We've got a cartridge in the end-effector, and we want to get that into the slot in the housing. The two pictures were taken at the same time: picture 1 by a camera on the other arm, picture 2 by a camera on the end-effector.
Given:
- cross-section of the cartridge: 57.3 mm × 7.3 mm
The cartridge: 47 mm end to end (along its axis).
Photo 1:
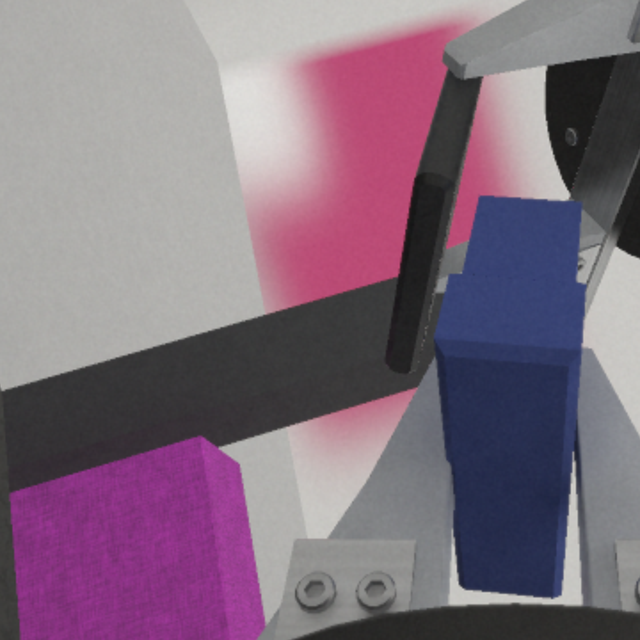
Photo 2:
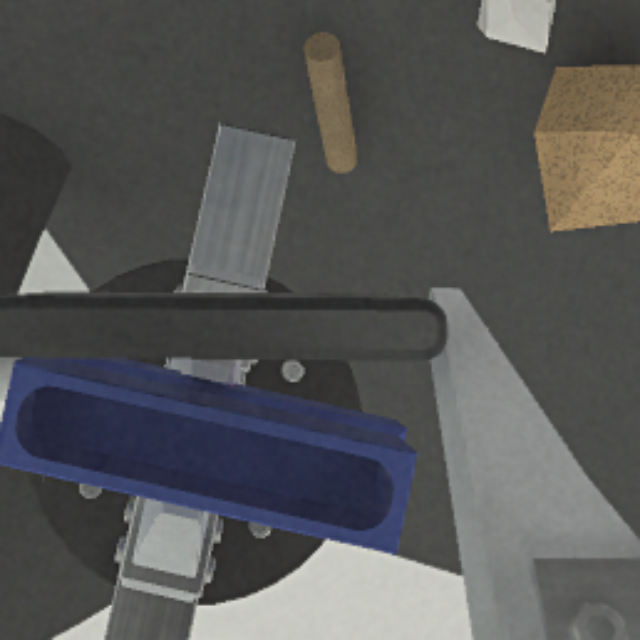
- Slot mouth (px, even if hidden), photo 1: (528, 336)
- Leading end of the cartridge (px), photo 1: (414, 290)
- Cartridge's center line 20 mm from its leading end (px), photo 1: (432, 221)
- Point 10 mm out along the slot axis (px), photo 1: (533, 299)
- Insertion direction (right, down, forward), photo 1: [-0.11, 0.69, -0.71]
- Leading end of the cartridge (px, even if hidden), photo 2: (213, 315)
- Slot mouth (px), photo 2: (204, 458)
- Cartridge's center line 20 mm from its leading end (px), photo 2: (209, 320)
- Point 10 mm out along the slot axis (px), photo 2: (203, 468)
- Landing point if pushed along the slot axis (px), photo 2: (213, 314)
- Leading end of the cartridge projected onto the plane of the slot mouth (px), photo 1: (407, 314)
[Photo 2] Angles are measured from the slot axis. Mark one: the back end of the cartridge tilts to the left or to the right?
left
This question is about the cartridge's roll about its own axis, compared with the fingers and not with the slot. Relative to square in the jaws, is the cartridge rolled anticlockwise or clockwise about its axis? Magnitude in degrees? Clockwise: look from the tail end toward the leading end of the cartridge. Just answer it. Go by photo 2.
0.0 deg
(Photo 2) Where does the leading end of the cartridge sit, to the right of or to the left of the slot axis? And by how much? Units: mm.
Right, 1 mm
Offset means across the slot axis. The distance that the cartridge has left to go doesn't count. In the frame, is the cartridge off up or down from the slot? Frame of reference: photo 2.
up
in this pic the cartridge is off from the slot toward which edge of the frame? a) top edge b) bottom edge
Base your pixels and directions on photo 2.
a
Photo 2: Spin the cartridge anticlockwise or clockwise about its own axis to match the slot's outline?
Clockwise
